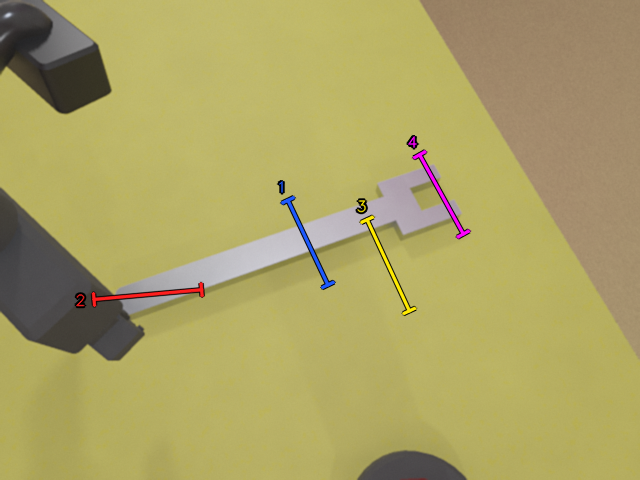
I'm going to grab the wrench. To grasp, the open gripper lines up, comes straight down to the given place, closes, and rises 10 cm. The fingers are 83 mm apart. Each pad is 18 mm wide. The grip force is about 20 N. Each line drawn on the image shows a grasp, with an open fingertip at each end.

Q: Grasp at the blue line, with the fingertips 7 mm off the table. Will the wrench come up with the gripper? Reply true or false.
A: true
